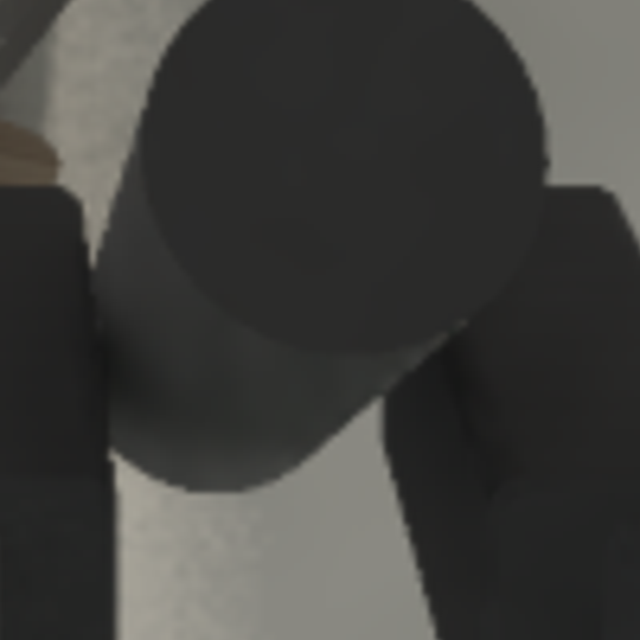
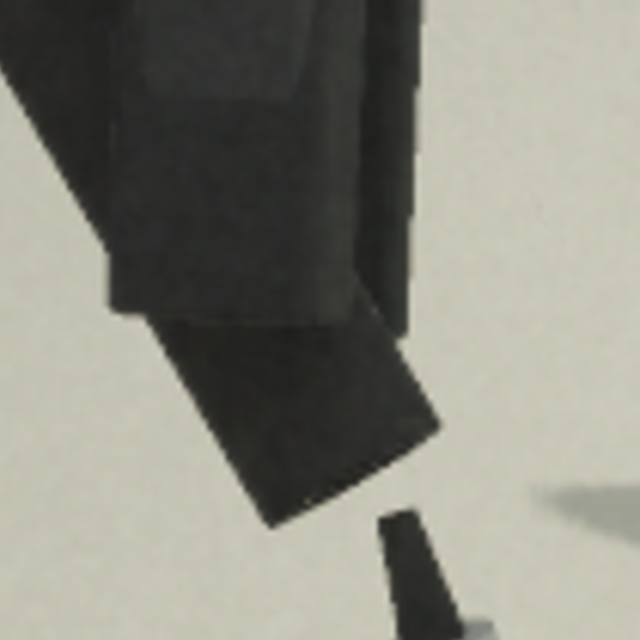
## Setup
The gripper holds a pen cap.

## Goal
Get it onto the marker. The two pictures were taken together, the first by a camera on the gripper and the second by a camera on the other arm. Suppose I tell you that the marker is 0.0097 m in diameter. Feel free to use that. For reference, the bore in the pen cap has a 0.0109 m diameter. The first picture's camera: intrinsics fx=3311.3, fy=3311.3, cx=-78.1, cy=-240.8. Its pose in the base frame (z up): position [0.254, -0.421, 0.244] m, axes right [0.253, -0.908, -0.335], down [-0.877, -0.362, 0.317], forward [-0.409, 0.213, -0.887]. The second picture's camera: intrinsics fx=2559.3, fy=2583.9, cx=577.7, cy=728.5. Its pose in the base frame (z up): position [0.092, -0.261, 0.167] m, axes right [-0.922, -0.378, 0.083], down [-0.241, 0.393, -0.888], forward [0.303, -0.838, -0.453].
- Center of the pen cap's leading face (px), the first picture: (212, 351)
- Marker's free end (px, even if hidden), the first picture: (208, 383)
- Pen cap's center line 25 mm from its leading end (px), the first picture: (260, 277)
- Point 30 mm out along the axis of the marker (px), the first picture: (113, 497)
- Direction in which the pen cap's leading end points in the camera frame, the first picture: [0.00, 0.30, 0.95]
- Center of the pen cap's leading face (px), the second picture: (356, 479)
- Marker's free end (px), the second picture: (396, 515)
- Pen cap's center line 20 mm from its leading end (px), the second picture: (207, 222)
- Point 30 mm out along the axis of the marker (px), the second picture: (268, 79)
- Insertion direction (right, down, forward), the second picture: [0.26, 0.92, 0.31]
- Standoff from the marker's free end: 3.1 mm
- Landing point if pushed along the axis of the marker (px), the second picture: (368, 521)
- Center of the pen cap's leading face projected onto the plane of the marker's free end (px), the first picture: (220, 342)

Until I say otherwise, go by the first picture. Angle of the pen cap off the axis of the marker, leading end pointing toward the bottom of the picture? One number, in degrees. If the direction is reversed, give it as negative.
16

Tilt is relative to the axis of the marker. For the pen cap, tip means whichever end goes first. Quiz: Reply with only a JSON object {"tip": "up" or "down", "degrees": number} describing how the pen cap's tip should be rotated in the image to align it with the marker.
{"tip": "up", "degrees": 16}

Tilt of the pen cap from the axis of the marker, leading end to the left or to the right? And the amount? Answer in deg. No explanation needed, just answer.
12 degrees left

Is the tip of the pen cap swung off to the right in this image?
No.

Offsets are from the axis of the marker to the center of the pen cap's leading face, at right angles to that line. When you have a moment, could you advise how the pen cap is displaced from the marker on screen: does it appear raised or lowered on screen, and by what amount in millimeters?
Raised, 2.1 mm
